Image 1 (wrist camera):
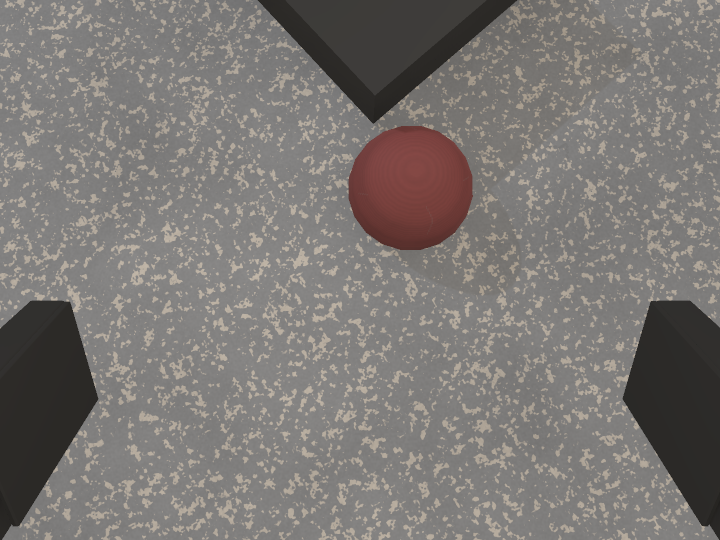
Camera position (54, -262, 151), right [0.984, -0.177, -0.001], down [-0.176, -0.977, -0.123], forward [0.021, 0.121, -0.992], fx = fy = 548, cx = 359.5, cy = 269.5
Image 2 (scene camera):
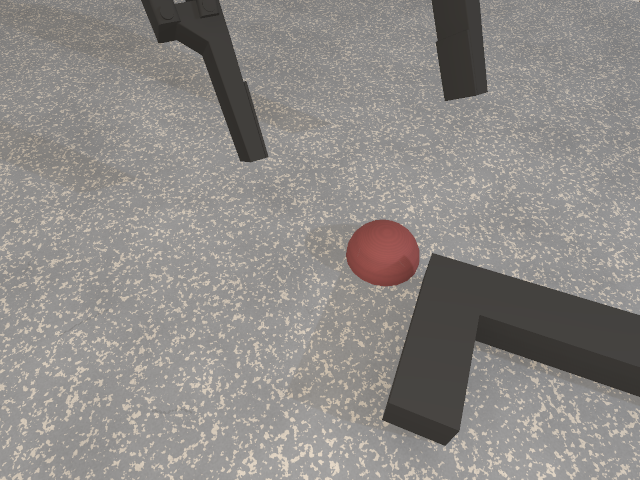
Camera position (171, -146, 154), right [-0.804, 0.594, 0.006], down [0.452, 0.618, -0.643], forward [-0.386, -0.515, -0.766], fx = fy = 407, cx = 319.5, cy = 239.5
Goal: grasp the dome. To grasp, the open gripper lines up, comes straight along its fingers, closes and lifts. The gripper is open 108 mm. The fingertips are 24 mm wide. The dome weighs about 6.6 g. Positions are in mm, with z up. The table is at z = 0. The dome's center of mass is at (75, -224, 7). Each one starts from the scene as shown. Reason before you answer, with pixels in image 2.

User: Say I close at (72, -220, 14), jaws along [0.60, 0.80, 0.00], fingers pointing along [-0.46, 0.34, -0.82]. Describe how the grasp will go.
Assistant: Open fingertips: (413, 351) and (384, 162)
Their height above the table: 14 mm
Way in: a finger hits the U-shaped plastic block at (399, 367).
Answer: A finger hits the U-shaped plastic block on the way in.

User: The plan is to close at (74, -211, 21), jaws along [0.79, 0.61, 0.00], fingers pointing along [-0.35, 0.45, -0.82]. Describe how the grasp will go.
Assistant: Open fingertips: (389, 358) and (424, 163)
Their height above the table: 21 mm
Way in: clear.
The fingers overlap it by 3 mm from their tips.
They meet a corner or a slope.
That's too steep for friction to hold.
Answer: It slips out of the fingers as they lift.
